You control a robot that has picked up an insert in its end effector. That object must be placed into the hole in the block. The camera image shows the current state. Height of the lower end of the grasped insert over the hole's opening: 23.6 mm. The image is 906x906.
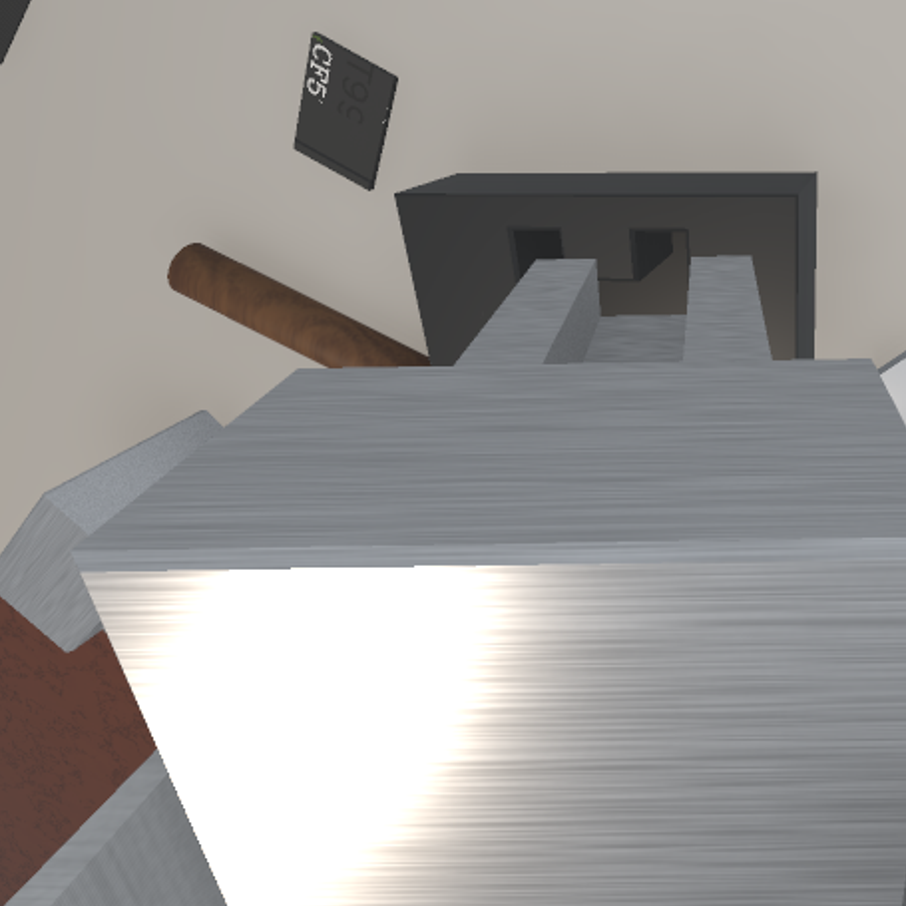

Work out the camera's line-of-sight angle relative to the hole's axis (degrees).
29°
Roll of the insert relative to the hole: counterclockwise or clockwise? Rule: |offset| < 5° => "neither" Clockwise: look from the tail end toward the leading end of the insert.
neither
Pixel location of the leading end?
[649, 357]
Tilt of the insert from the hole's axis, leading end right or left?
Left
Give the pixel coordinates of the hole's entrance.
[604, 320]
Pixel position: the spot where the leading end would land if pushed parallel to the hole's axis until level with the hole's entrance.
[681, 320]
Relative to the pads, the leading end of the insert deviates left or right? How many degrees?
0°
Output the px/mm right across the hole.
4.0
